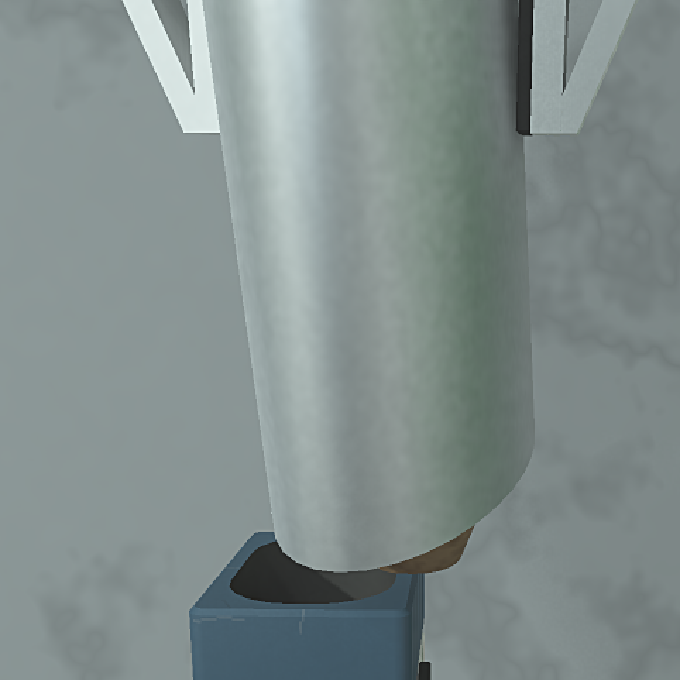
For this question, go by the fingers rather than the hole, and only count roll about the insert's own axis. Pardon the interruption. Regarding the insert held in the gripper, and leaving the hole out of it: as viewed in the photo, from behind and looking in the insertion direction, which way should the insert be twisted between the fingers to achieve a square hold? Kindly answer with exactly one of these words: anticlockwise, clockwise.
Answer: anticlockwise

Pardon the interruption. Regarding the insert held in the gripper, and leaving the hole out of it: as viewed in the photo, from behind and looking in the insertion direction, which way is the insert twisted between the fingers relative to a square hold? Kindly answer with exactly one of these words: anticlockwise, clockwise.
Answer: clockwise

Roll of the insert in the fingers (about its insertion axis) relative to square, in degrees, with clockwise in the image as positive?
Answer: 3°

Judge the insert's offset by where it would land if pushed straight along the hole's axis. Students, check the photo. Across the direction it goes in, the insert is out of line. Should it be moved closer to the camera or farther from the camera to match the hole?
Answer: Farther

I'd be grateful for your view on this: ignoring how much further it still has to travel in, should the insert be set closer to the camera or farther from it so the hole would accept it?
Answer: farther

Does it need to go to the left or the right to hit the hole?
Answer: left

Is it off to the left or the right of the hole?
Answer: right

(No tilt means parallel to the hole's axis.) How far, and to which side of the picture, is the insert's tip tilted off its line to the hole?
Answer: 4° to the right

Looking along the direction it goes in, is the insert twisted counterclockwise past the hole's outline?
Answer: No.

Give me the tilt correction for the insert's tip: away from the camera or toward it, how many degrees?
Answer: Toward the camera, 7°
